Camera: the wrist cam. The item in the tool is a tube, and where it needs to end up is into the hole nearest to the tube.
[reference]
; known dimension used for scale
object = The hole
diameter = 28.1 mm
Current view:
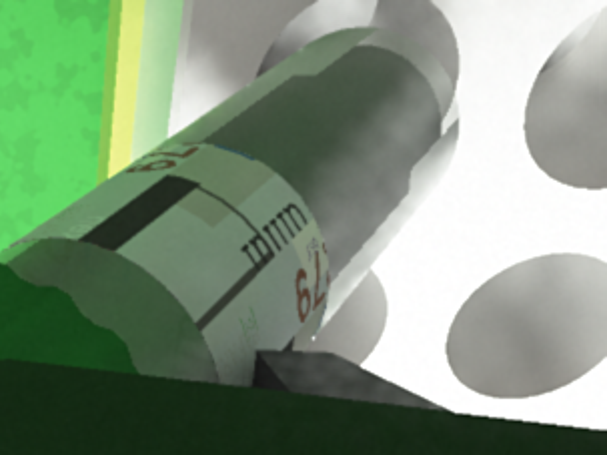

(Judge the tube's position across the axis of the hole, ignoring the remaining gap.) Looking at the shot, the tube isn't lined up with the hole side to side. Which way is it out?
Left
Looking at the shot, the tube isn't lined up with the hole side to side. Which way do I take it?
Right
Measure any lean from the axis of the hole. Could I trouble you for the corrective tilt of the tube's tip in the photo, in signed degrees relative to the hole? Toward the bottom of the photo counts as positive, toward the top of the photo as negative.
-2°
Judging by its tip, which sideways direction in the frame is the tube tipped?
Right
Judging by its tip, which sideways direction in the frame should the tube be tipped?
Left
